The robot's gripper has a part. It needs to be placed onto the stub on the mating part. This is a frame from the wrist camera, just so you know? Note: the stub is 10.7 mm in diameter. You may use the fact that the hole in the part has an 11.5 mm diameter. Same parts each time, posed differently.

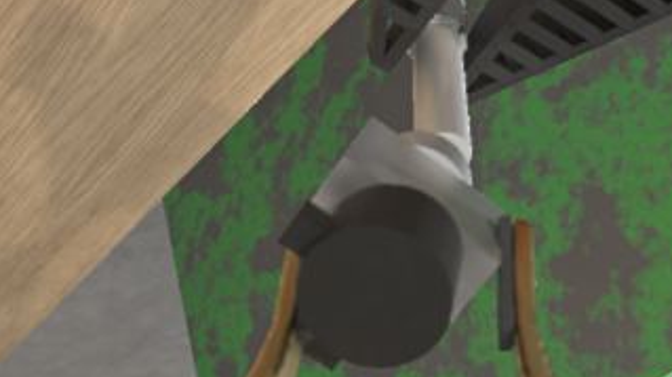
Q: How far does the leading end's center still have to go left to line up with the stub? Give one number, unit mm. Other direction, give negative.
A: -4
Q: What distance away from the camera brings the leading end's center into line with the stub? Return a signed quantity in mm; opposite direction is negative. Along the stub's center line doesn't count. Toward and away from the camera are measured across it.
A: 2
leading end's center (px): (420, 179)
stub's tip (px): (443, 154)
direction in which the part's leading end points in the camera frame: [0.04, -0.31, 0.95]
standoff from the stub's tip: 9 mm

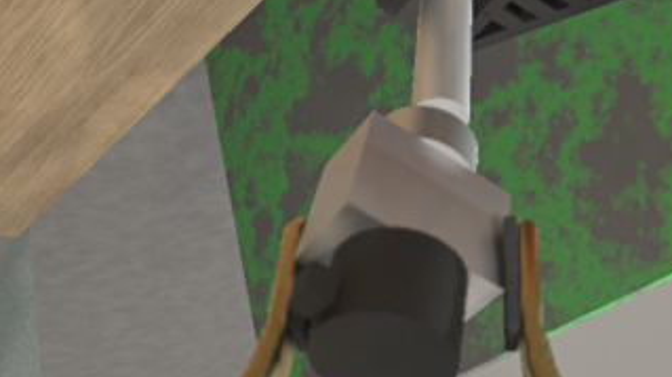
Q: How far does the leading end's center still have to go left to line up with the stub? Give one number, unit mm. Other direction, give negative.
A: -2
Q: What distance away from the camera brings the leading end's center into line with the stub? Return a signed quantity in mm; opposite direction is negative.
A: 3
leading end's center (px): (425, 146)
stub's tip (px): (440, 118)
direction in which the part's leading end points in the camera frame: [0.06, -0.64, 0.76]
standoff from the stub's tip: 10 mm

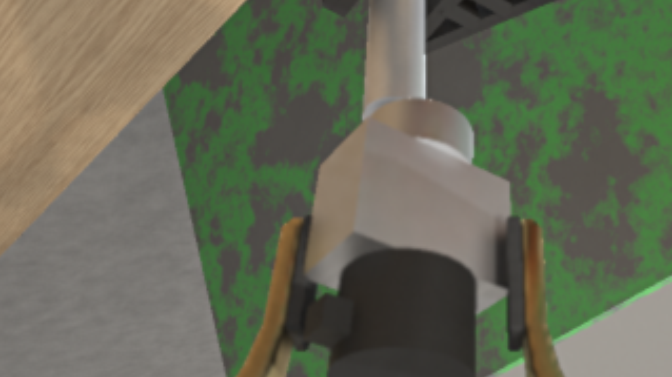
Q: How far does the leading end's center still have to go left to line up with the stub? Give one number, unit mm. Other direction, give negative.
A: 4
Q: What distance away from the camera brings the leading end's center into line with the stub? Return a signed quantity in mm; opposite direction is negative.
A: 0
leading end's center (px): (419, 133)
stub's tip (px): (394, 118)
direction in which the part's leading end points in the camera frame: [-0.01, -0.77, 0.63]
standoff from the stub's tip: 4 mm
